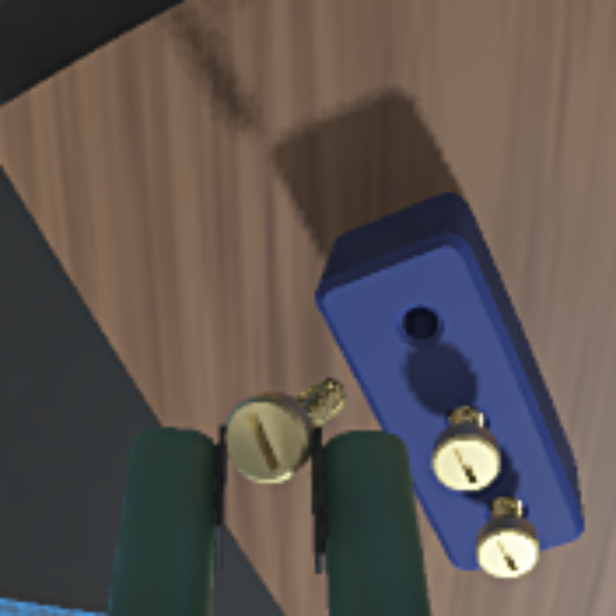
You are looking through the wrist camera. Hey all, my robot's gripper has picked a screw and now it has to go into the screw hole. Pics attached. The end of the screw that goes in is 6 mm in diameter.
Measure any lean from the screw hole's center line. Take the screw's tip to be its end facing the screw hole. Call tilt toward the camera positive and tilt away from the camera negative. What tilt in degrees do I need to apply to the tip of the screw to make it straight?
+18.3°

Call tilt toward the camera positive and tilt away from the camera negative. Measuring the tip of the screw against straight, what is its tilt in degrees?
-18.3°

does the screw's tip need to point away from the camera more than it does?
no

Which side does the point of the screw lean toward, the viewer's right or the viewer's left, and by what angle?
The viewer's right, 11.1°

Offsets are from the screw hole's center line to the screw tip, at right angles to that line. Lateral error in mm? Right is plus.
-12.4 mm

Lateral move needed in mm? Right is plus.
12.4 mm

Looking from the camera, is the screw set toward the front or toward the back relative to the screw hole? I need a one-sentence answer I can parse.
It is set toward the back.

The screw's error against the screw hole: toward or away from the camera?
Away

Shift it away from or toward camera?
Toward
